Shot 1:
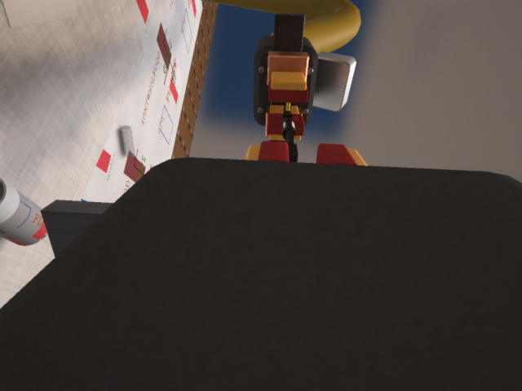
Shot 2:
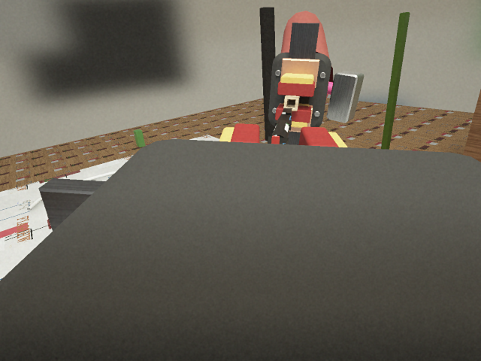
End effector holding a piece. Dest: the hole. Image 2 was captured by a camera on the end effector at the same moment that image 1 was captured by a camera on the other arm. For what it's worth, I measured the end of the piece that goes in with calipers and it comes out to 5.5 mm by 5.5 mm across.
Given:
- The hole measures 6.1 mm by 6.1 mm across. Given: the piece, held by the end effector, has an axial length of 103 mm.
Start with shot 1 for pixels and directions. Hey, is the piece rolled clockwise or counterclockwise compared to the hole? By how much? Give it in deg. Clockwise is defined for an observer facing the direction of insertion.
counterclockwise, 1°

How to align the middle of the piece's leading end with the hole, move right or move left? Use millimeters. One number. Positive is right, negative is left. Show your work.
Tip at (291, 160), hole at (298, 178)
Gap along the axis ≈ 21.4 mm
Pushed straight in, it lands at (293, 179)
Its miss has a component of 5.2 px left
Scale that way ≈ 2.65 px/mm
Offset = 5.2 / 2.65 = 2.0 mm
Answer: 2.0

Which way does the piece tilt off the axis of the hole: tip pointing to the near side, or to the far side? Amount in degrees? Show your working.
Tip at (291, 160)
50 mm back along its center line: (288, 130)
If it were straight, that would be at (288, 132)
The difference has a component of 1.5 px to the near side
At about 1.66 px/mm, that's 1.5 / 1.66 = 0.9 mm
Its back end leans asin(0.9 / 50) = 1° that way, so its tip points to the far side
Answer: far side, 1°

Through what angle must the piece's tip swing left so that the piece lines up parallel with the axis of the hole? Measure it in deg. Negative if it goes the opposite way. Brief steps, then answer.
Tip at (291, 160)
50 mm back along its center line: (288, 130)
If it were straight, that would be at (288, 132)
The difference has a component of 0.2 px right
At about 1.7 px/mm, that's 0.2 / 1.7 = 0.1 mm
Its back end leans asin(0.1 / 50) = 0° that way
Answer: 0

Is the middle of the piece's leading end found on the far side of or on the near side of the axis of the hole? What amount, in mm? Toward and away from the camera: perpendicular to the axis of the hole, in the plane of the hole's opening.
far side, 0.1 mm

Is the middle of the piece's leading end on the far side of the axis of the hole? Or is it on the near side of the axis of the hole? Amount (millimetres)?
far side, 0.1 mm
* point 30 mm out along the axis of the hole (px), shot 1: (295, 153)
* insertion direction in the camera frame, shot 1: [-0.07, 0.42, -0.90]
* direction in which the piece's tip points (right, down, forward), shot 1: [-0.07, 0.44, -0.90]
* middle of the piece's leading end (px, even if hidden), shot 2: (287, 111)
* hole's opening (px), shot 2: (291, 103)
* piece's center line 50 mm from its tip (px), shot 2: (281, 130)
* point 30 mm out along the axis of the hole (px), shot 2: (287, 111)
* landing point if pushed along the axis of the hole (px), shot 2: (290, 106)

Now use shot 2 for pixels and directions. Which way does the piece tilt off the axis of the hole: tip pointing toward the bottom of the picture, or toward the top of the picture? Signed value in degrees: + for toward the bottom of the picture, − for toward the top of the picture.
0

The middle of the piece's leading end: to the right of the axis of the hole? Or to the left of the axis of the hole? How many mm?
left, 0.5 mm
